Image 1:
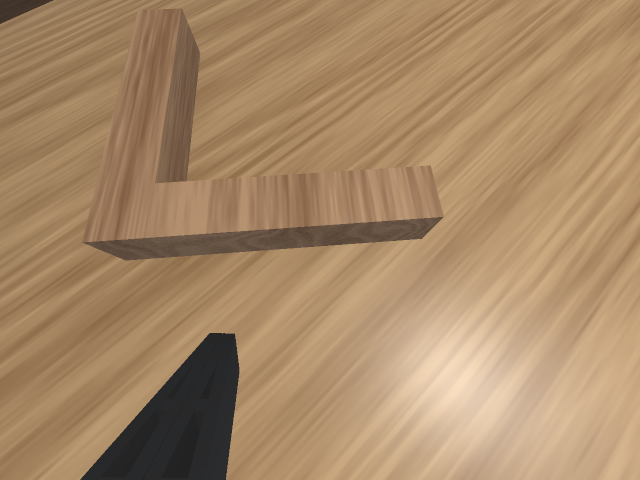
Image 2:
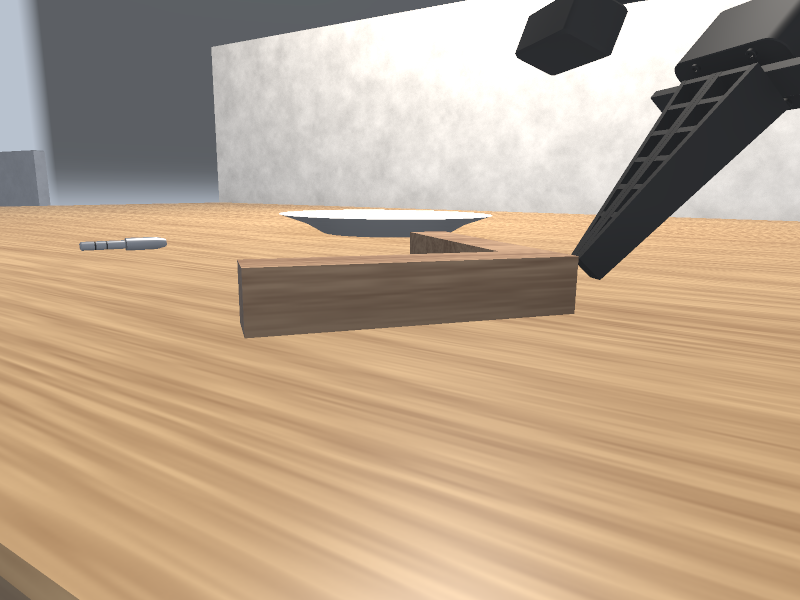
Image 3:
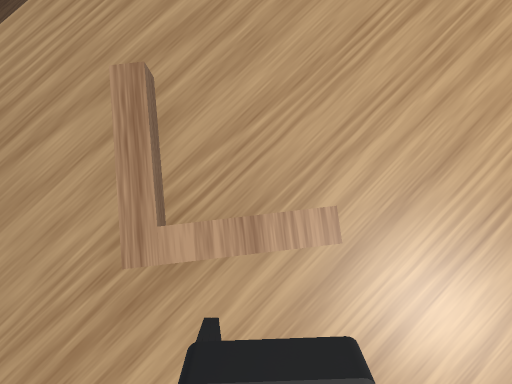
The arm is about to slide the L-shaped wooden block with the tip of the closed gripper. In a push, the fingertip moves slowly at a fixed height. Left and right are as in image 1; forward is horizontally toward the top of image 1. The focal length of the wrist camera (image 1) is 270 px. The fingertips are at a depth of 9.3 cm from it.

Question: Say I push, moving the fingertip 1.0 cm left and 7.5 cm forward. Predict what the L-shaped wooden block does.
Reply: It slides along with almost no turn.
